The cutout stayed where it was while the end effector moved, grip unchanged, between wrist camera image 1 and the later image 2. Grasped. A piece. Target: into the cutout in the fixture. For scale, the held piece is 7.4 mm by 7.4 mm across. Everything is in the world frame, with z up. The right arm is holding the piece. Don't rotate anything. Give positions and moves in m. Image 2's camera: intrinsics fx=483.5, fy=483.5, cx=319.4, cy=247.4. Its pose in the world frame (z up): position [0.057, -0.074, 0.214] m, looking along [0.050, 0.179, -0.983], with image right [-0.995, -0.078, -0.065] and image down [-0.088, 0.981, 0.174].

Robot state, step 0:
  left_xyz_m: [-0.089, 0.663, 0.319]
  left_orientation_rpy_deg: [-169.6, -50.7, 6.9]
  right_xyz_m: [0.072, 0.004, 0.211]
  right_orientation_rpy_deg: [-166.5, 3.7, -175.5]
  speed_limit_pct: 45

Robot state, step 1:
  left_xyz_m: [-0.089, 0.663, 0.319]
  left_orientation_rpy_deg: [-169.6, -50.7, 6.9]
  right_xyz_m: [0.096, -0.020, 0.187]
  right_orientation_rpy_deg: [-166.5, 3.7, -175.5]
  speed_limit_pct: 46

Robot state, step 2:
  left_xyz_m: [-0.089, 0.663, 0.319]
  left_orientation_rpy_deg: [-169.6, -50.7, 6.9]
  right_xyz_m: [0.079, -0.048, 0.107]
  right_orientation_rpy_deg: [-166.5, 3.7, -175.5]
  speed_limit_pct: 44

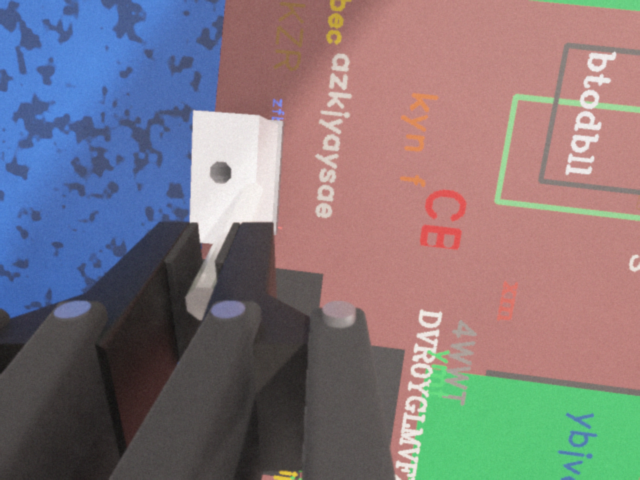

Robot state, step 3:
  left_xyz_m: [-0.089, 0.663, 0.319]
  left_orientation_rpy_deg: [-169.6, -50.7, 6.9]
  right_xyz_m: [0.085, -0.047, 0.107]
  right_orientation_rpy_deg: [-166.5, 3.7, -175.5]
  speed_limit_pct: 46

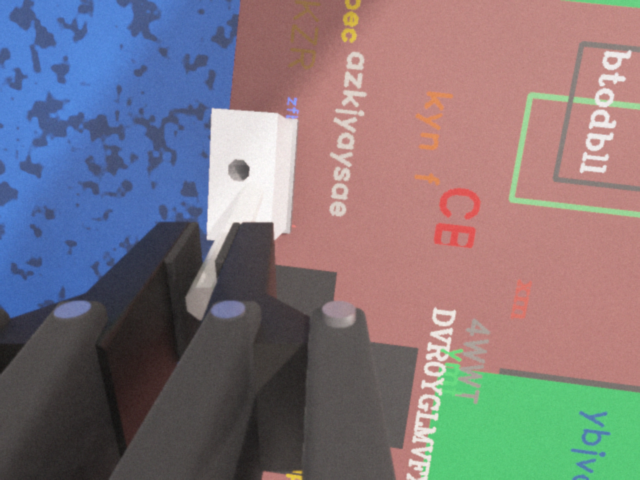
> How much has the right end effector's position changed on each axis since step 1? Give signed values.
[-0.011, -0.027, -0.080]

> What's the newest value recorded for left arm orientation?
[-169.6, -50.7, 6.9]

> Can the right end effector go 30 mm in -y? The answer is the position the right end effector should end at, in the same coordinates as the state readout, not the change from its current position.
[0.085, -0.077, 0.107]
